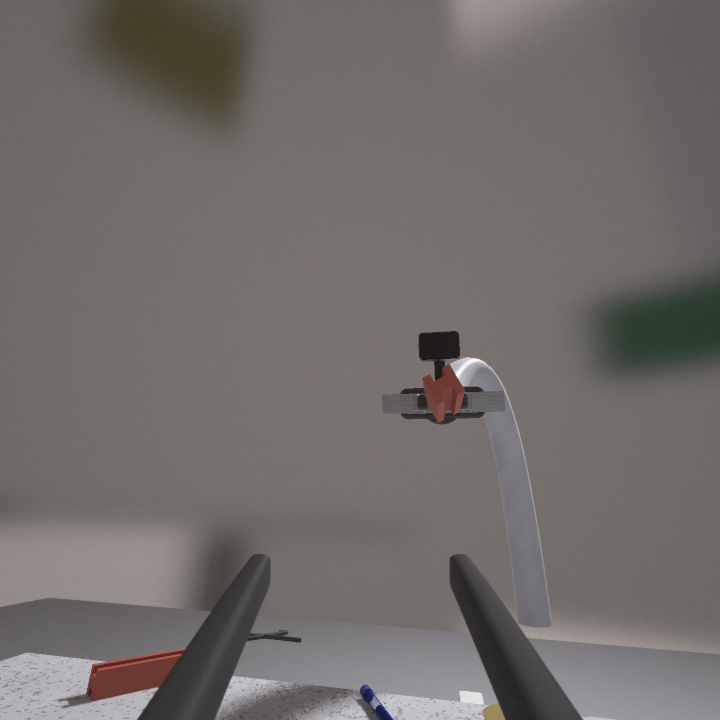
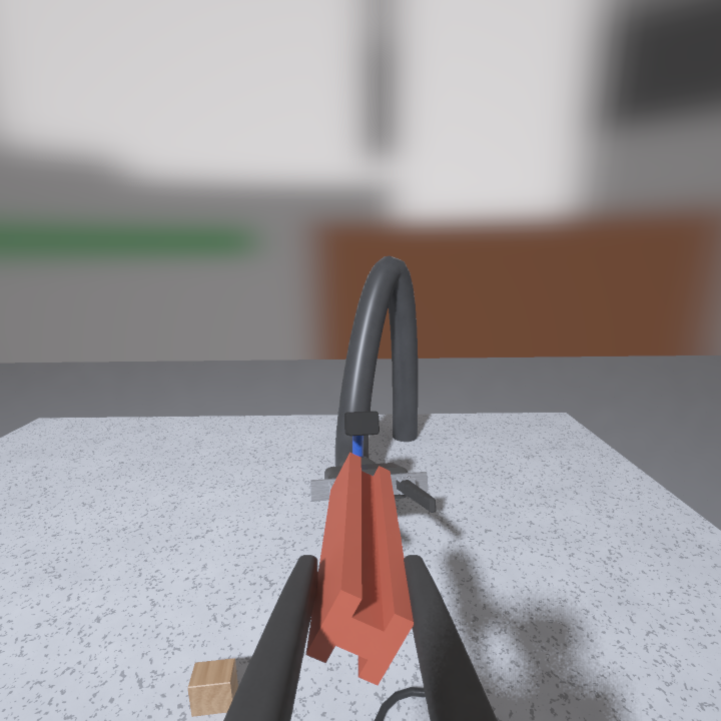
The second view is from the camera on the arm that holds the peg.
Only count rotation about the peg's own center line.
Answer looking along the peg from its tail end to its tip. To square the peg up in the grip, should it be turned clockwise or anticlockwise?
Anticlockwise
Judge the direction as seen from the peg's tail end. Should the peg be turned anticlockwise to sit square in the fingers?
Yes
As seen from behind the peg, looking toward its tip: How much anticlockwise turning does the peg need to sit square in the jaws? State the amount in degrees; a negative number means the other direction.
26
